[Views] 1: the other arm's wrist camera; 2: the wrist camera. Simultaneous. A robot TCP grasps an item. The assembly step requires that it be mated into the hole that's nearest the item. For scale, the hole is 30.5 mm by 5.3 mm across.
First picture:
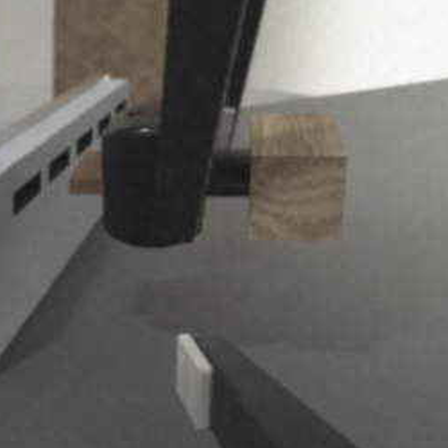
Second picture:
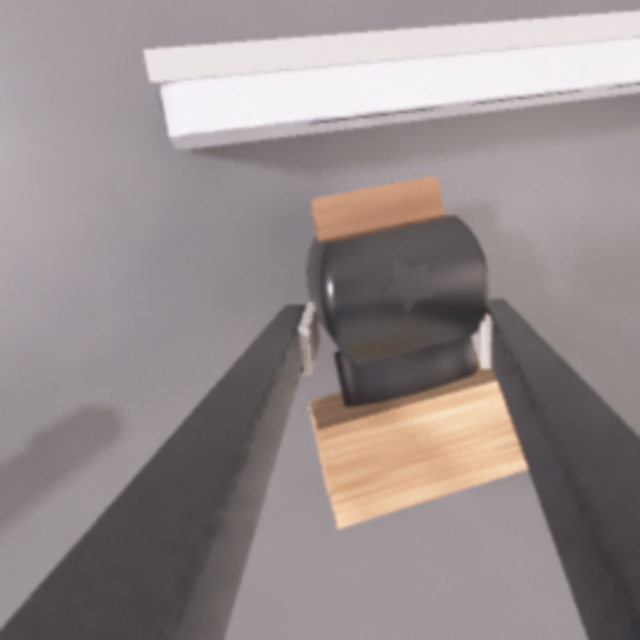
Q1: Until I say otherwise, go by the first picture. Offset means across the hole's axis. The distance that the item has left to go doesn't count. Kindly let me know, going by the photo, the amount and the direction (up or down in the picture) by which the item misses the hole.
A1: Up, 7 mm

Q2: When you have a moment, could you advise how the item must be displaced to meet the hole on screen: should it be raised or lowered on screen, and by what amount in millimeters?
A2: Lowered, 7 mm

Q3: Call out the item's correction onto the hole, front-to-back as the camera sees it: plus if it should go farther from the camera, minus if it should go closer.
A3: +7 mm

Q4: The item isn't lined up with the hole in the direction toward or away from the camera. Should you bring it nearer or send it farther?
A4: Farther

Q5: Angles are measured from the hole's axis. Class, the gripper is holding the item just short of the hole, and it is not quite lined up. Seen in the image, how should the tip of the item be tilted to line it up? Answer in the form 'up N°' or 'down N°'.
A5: up 3°
